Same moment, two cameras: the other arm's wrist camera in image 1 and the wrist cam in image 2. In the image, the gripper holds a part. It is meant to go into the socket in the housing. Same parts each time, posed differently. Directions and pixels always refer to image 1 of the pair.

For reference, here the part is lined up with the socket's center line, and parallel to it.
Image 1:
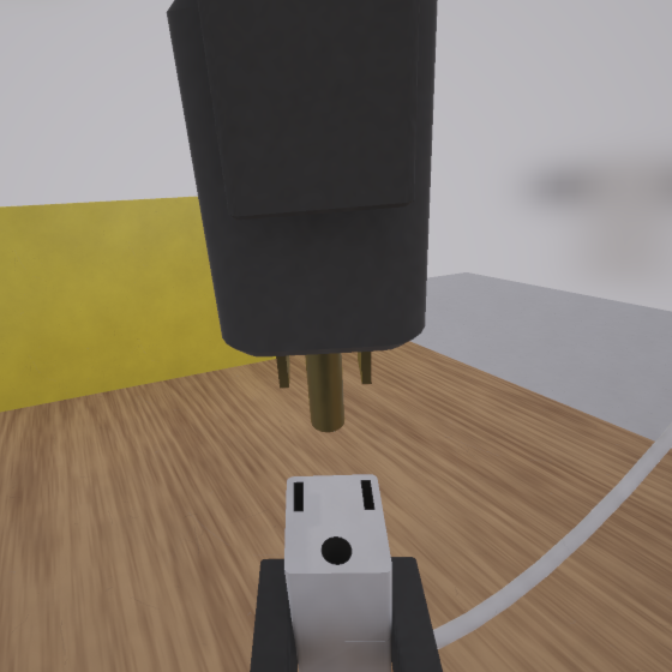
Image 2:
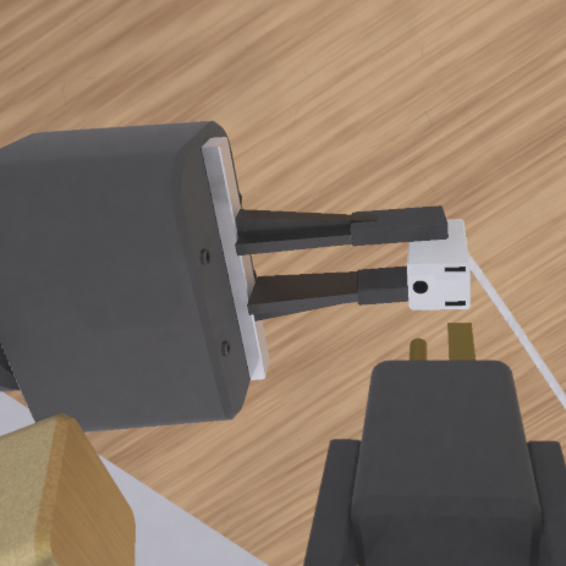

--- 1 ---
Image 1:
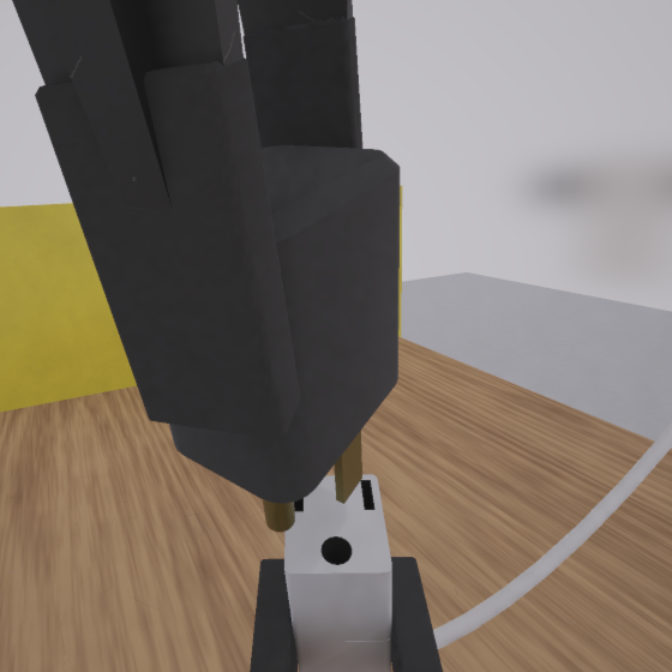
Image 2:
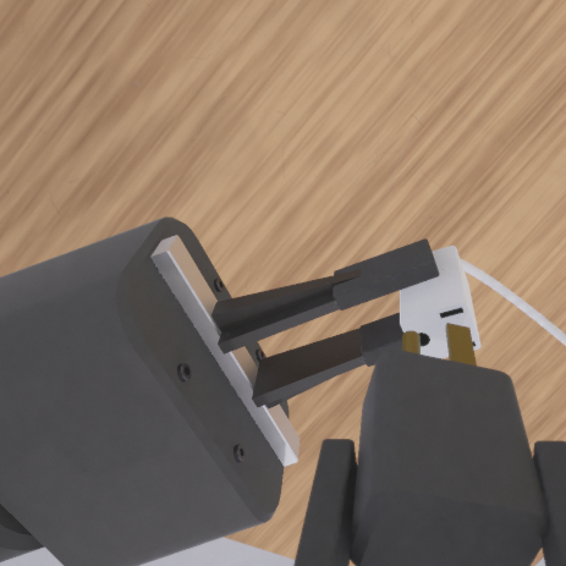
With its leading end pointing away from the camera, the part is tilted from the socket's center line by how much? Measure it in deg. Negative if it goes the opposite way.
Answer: 0
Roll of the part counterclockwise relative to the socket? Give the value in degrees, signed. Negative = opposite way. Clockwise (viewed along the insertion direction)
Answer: -34
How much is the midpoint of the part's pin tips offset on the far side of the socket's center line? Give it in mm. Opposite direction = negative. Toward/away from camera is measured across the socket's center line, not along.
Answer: -1.1
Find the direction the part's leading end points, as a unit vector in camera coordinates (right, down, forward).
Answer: [0.10, 0.89, 0.44]
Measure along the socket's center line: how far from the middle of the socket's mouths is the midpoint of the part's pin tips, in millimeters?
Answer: 7.9 mm

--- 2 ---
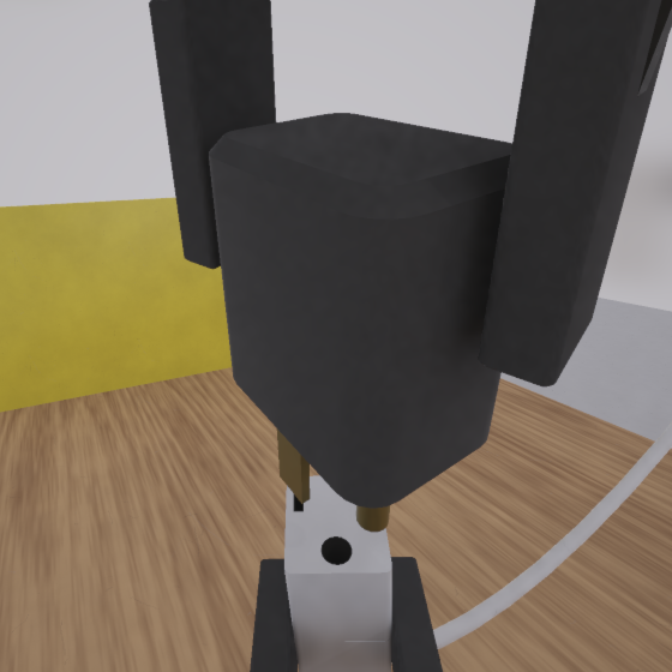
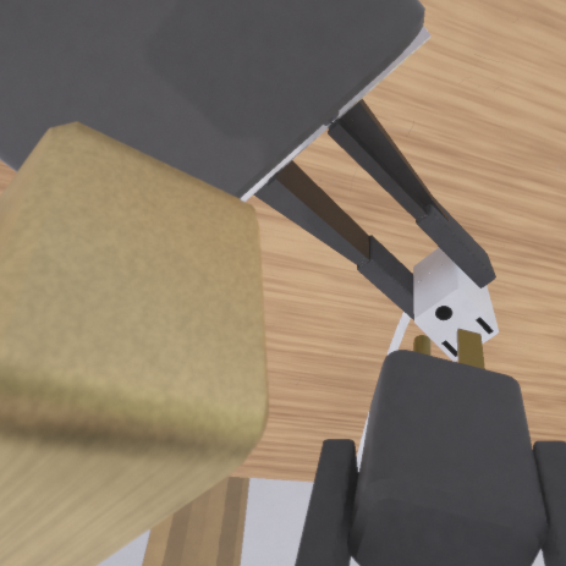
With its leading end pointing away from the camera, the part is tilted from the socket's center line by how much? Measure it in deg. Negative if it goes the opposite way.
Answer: 2
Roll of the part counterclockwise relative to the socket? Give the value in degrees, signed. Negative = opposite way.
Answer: 35
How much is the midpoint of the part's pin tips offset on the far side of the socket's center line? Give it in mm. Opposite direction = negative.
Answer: -4.6
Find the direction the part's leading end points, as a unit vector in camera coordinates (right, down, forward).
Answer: [0.05, 0.88, 0.47]
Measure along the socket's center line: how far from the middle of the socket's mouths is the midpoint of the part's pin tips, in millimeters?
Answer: 12.0 mm

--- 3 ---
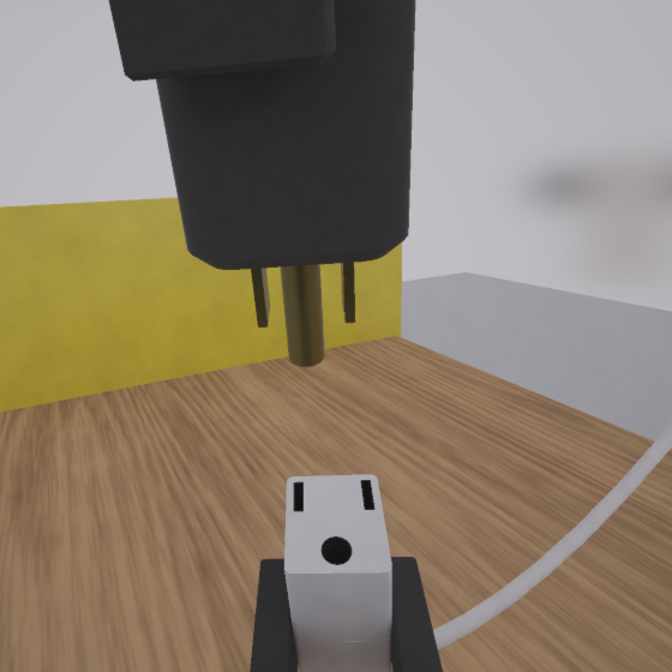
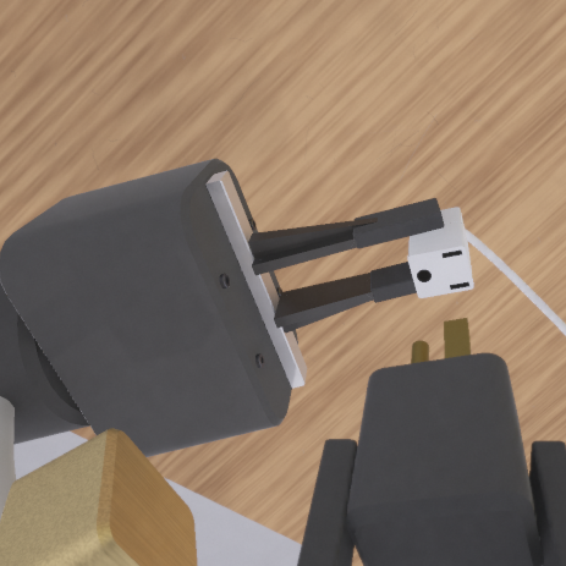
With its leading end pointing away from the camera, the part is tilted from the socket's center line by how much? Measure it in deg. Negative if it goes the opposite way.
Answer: 1
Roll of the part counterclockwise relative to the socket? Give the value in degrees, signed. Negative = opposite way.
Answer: 0
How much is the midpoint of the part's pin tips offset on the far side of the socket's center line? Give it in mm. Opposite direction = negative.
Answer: 0.0
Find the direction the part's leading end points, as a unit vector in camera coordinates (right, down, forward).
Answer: [0.10, 0.89, 0.45]
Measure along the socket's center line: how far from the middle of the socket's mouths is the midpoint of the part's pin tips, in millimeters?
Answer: 38.7 mm

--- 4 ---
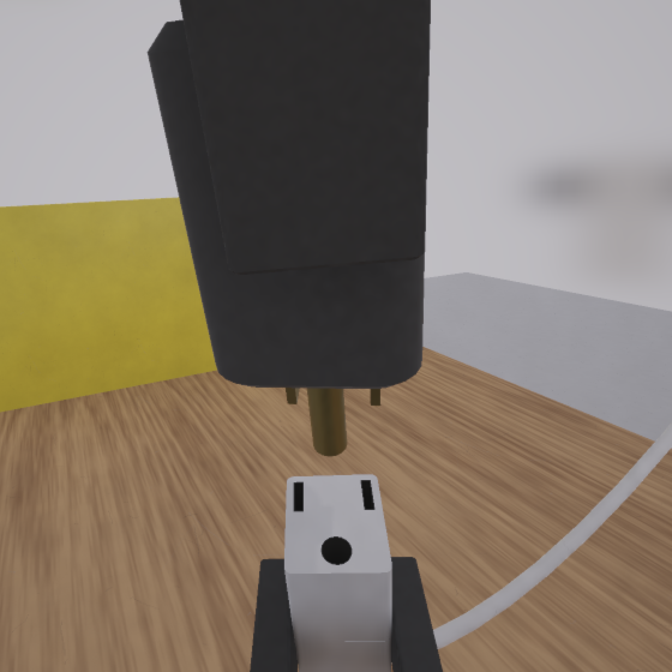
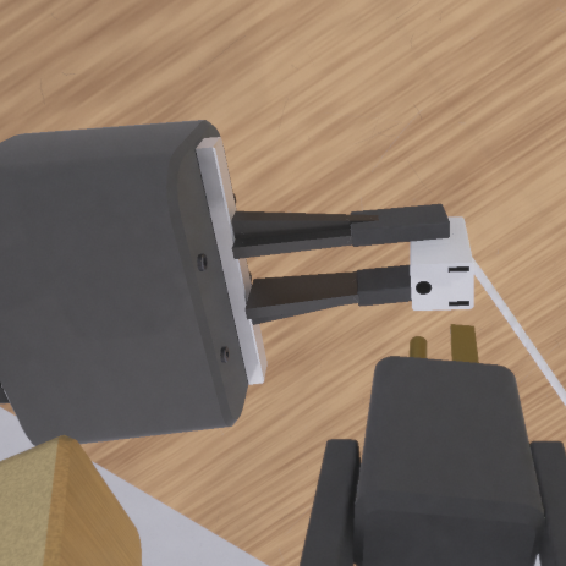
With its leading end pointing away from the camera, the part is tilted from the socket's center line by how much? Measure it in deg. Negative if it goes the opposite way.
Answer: 2
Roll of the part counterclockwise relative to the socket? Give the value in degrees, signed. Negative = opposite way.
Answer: -7
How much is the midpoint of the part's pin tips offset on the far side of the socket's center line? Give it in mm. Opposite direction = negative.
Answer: -2.0
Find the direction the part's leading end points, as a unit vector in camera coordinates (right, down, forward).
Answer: [0.12, 0.87, 0.47]
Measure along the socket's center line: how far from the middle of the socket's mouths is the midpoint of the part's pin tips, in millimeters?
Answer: 25.3 mm

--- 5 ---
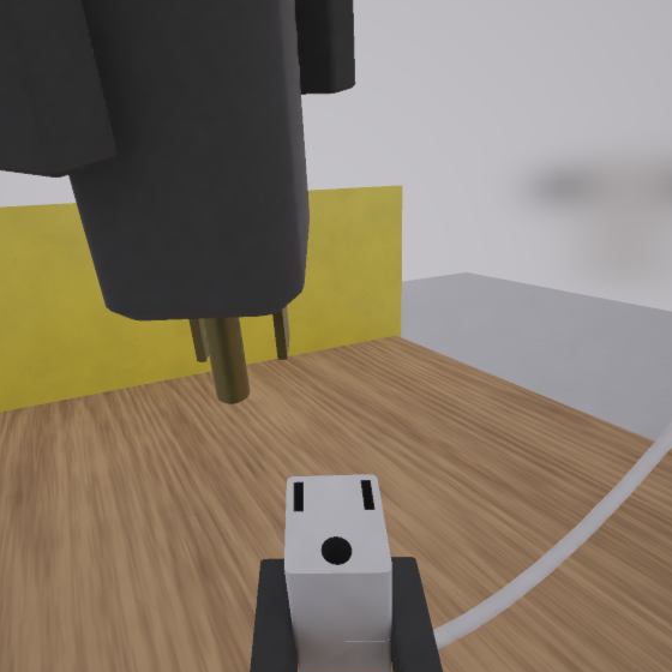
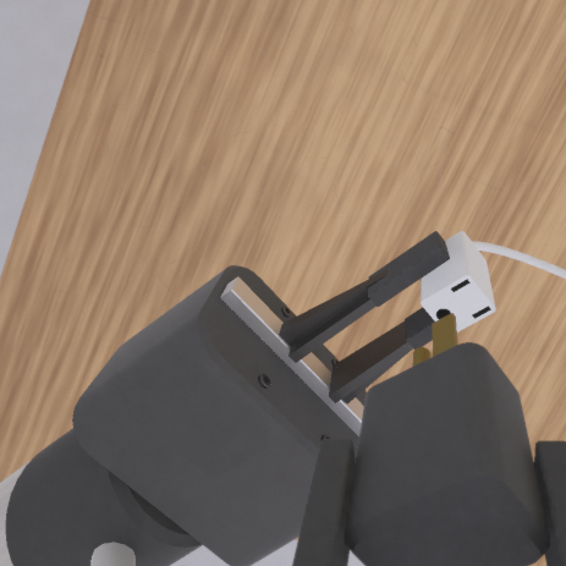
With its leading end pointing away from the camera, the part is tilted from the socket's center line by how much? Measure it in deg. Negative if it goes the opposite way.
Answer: 0
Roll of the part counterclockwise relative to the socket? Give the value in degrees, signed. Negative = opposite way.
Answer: -2
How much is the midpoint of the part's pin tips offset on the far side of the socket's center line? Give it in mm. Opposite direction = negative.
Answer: 2.2
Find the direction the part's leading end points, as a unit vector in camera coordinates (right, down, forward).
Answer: [0.10, 0.89, 0.44]
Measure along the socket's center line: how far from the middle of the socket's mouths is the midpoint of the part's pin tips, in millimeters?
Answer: 32.4 mm
